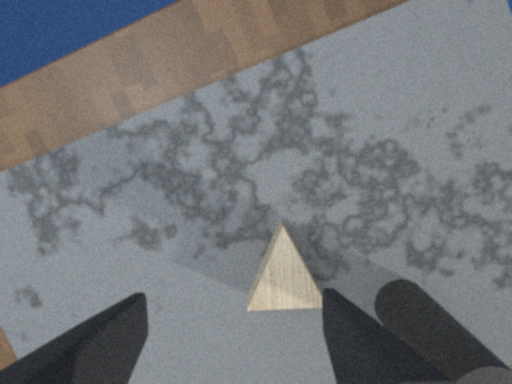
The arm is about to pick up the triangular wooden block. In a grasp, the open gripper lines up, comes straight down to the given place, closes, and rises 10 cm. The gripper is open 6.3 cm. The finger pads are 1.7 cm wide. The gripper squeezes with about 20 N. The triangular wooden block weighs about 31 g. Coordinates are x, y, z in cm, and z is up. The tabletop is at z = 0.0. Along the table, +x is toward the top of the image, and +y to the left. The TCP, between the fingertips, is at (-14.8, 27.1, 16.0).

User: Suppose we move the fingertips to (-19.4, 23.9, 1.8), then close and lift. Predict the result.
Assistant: It's held firmly, and lifts cleanly.
